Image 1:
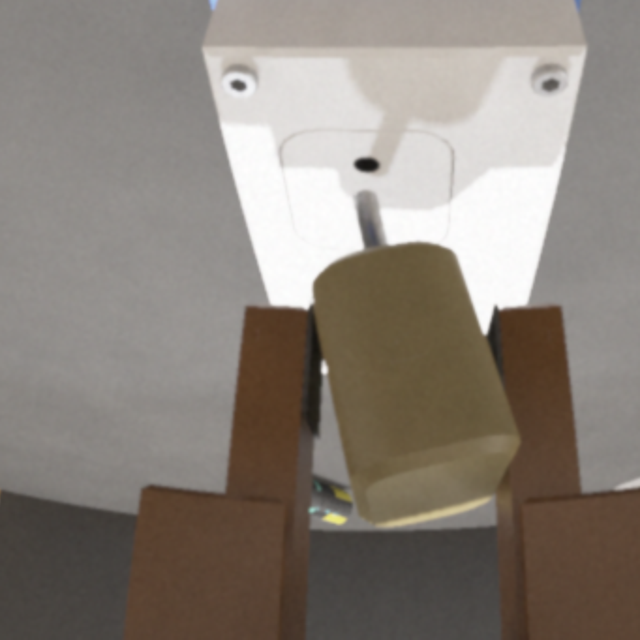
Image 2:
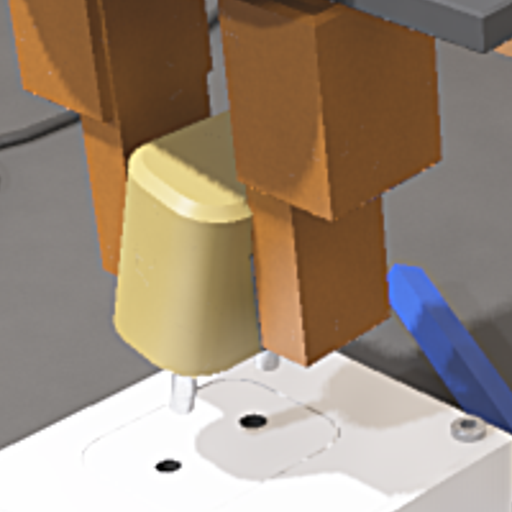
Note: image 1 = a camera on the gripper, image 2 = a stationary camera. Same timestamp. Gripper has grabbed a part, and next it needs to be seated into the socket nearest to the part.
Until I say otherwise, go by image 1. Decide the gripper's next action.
Swing the part's tail end 13 deg to the left, pivoting on its tip. Shift the part 3.6 mm away from the viewer. Then push it straight in.

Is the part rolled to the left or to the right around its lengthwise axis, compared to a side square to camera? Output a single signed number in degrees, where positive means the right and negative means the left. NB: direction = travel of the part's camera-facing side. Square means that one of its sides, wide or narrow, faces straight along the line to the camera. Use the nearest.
5
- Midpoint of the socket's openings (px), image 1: [368, 196]
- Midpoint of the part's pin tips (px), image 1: [365, 226]
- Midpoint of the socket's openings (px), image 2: [211, 443]
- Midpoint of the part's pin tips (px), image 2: [224, 386]
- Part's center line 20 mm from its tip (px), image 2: [237, 292]
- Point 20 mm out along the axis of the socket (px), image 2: [205, 338]
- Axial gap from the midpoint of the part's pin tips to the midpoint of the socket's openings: 9.3 mm
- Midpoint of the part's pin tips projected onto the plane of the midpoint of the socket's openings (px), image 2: [227, 434]
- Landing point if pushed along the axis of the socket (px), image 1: [367, 184]

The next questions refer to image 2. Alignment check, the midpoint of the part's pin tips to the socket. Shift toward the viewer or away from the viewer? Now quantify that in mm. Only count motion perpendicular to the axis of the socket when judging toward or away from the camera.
2.5 mm toward
